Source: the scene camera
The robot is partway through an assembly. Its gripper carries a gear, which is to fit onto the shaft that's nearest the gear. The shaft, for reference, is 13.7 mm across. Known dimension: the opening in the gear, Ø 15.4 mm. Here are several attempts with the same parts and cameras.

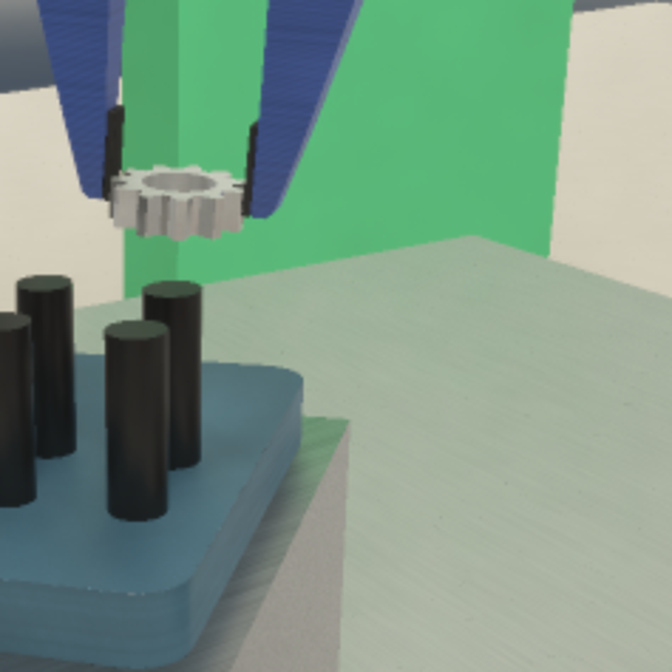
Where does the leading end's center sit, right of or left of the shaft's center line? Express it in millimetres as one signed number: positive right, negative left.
8.4

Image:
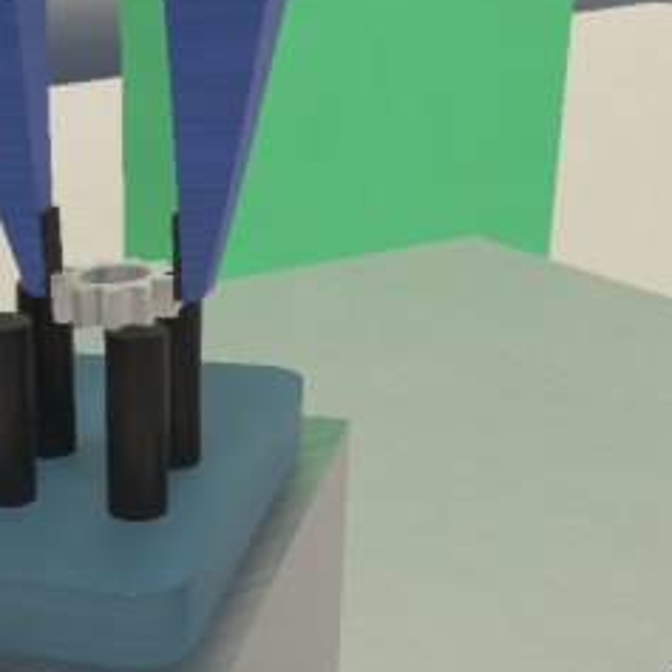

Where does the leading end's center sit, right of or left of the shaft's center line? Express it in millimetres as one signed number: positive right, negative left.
-4.0

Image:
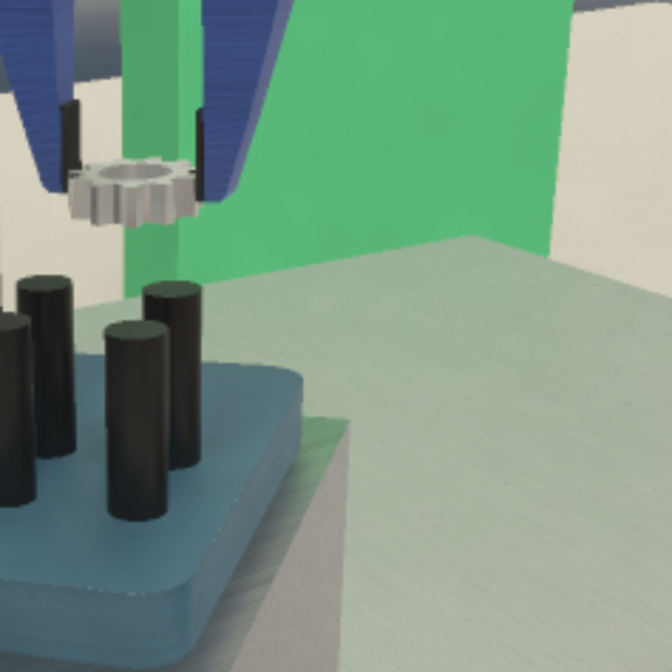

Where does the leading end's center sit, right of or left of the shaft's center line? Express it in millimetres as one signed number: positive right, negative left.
0.0

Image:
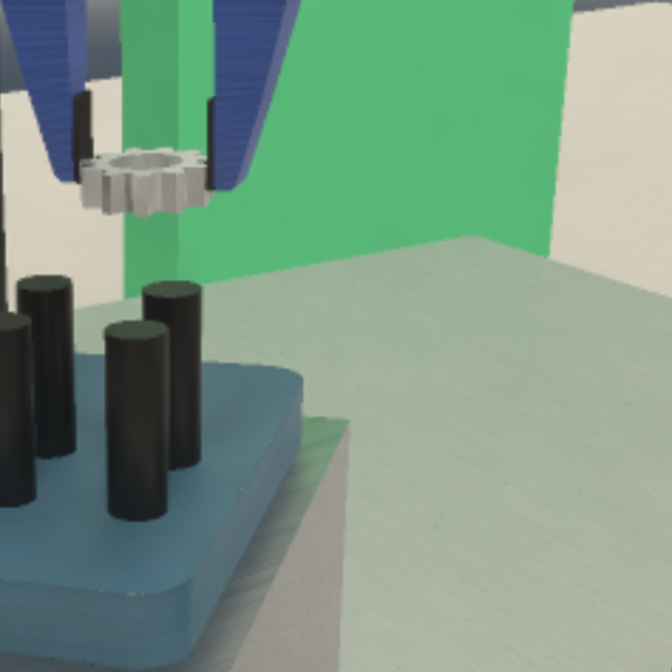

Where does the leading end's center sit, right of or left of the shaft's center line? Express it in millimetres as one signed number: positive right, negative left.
2.3

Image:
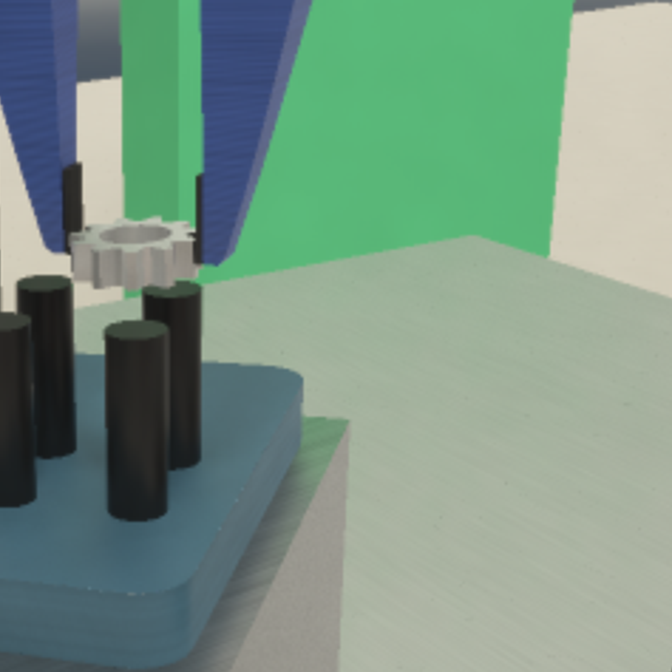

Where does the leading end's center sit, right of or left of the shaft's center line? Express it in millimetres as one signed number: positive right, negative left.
0.1
